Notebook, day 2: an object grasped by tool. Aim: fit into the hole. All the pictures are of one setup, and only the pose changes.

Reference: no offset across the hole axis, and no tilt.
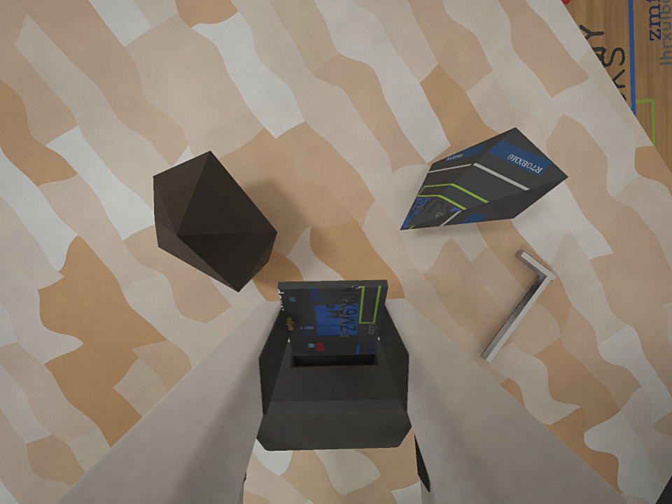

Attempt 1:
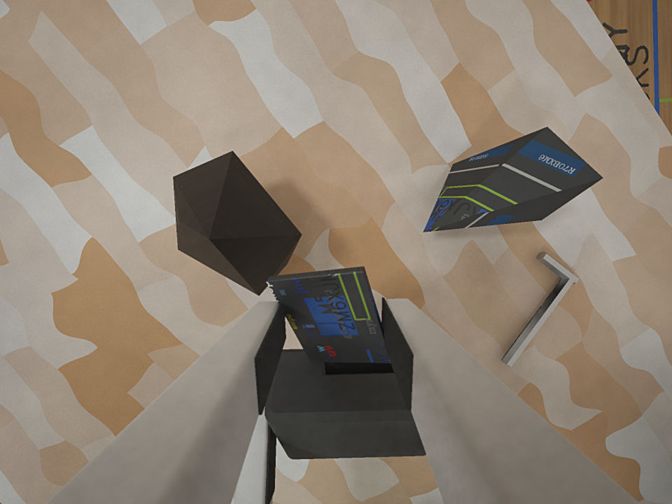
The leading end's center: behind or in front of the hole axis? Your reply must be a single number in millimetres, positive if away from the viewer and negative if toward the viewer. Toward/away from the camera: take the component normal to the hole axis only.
-1
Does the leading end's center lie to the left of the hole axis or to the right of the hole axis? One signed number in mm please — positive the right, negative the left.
-5
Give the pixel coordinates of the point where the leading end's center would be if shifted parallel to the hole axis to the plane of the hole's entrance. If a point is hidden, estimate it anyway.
(349, 366)
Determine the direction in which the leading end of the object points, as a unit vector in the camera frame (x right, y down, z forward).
[0.29, 0.81, 0.52]
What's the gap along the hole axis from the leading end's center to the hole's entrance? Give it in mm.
4 mm

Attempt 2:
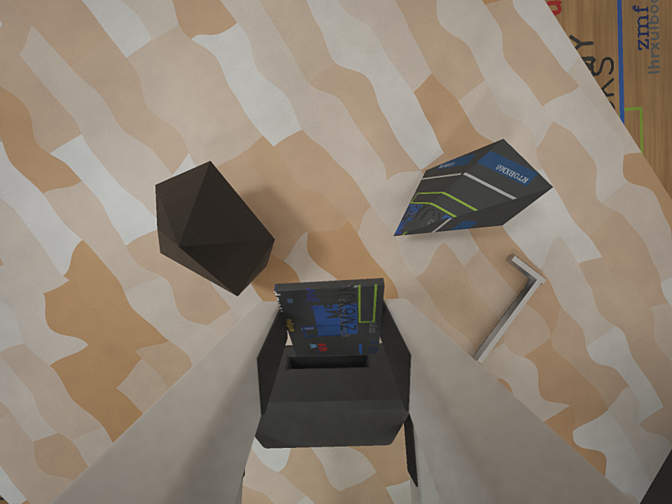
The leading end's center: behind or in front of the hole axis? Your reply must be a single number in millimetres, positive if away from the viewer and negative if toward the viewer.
-2
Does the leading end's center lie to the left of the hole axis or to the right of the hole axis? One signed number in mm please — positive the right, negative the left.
3
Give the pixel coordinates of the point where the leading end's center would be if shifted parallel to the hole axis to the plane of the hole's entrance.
(337, 365)
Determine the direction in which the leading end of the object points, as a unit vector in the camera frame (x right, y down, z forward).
[0.06, 0.71, 0.70]
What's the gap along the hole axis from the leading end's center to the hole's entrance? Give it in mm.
10 mm

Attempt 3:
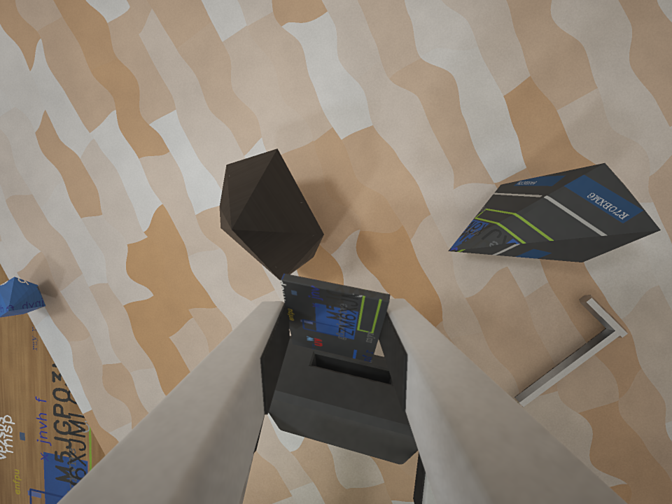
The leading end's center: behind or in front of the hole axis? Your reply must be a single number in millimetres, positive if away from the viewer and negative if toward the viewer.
1
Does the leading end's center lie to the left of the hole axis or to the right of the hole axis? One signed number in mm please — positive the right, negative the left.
-6
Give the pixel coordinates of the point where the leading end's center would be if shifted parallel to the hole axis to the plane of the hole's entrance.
(332, 363)
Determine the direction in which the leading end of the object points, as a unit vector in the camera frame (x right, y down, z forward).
[-0.03, 0.68, 0.73]
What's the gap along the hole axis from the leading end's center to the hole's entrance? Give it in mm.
10 mm

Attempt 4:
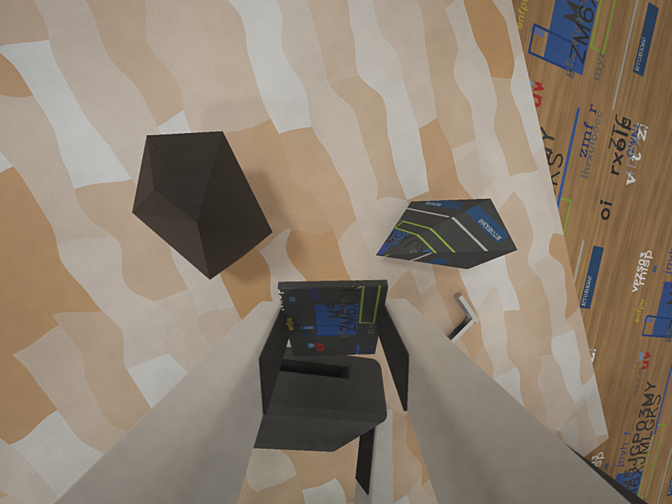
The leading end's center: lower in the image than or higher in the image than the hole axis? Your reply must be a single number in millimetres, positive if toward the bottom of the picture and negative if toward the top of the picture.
0
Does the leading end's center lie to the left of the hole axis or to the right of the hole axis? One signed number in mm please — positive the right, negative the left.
3
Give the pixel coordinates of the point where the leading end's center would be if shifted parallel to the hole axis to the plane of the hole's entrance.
(320, 369)
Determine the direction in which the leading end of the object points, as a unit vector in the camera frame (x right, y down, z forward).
[0.00, 0.71, 0.70]
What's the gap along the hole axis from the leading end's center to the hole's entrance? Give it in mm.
14 mm

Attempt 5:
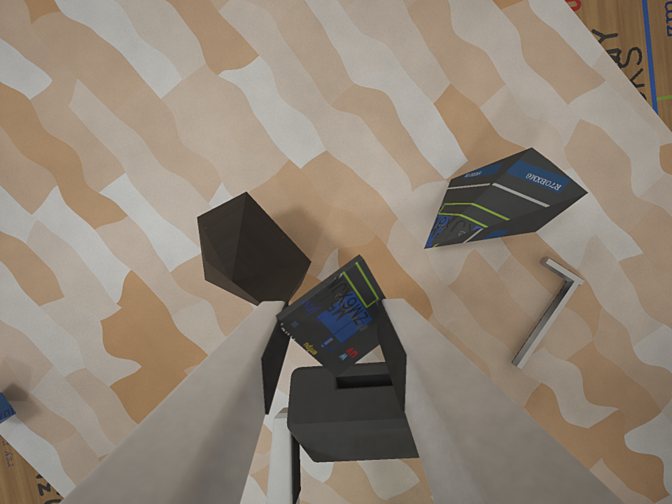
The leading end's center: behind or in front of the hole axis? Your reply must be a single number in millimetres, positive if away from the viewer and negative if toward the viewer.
1
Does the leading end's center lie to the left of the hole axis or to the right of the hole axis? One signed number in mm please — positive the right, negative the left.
-2
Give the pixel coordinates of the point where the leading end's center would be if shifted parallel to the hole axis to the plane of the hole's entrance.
(369, 376)
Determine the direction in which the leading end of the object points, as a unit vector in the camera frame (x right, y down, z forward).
[0.42, 0.65, 0.63]
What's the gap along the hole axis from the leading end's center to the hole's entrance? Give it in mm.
20 mm

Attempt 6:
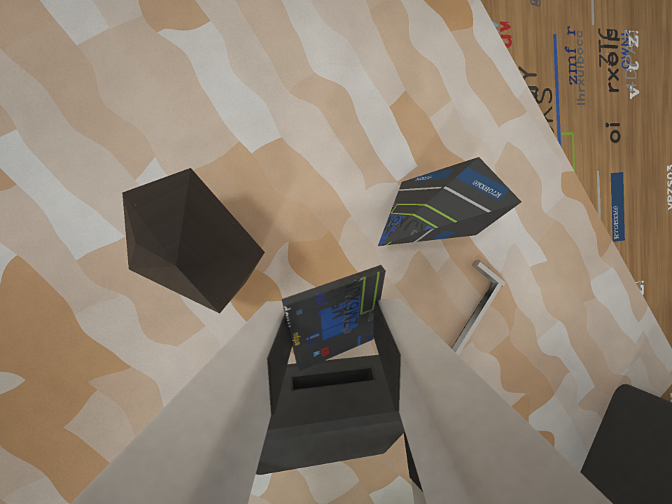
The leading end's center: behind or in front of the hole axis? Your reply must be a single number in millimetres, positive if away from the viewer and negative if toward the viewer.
3
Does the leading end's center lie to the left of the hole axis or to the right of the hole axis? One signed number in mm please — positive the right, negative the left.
-1
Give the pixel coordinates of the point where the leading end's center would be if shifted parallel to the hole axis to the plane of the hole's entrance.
(332, 369)
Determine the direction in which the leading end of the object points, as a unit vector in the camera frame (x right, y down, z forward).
[0.00, 0.71, 0.70]
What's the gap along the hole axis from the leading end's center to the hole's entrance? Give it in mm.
12 mm

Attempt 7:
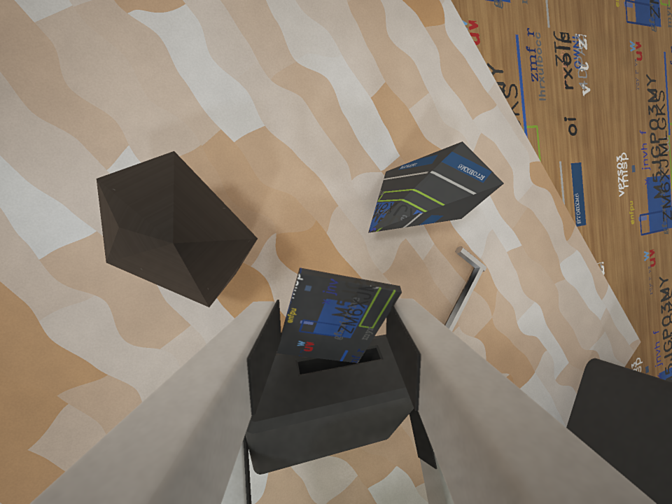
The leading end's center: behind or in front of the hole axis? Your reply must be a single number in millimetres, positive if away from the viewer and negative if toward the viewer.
-3
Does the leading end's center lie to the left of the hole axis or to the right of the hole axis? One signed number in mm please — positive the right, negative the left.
-7
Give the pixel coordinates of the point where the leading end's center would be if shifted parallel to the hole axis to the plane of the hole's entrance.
(316, 363)
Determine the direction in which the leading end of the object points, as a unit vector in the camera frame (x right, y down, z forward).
[-0.27, 0.75, 0.61]
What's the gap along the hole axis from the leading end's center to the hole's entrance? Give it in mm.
5 mm
